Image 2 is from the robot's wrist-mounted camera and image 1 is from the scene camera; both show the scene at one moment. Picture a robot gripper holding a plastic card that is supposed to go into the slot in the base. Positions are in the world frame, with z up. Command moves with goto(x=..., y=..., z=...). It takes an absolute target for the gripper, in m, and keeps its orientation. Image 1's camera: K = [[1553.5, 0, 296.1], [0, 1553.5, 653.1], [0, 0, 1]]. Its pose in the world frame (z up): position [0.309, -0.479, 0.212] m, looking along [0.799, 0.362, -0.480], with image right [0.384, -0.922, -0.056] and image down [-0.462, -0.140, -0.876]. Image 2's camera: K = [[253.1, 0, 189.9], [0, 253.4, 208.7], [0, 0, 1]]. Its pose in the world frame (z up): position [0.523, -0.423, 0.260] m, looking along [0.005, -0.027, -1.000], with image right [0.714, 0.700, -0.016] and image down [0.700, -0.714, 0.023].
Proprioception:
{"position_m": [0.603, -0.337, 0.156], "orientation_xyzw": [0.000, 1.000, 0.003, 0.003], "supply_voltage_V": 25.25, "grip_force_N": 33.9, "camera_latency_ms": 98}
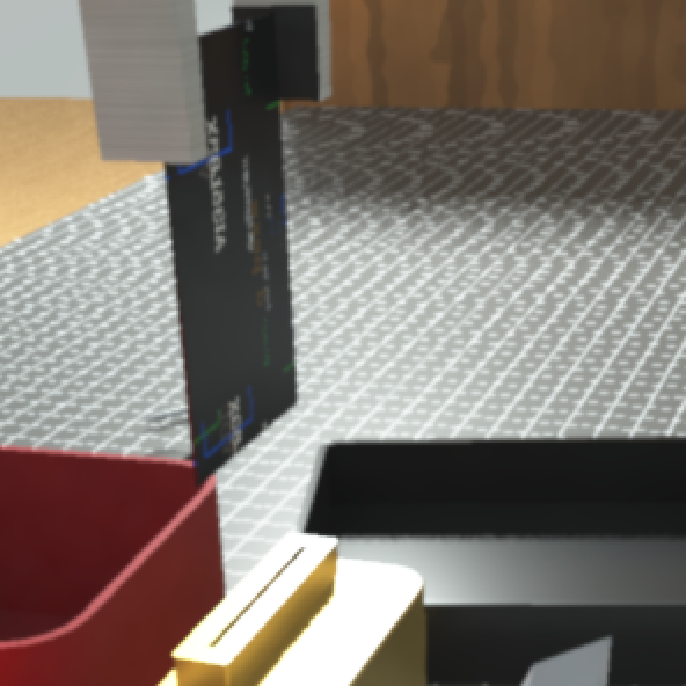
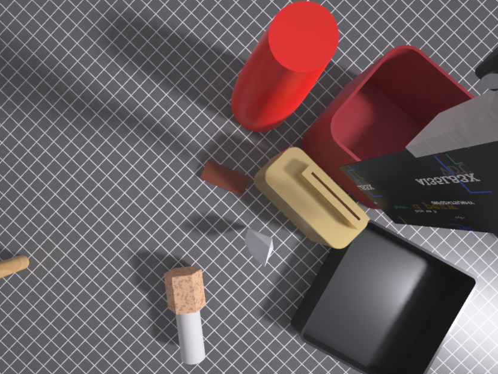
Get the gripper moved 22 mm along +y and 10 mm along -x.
goto(x=0.593, y=-0.315, z=0.156)
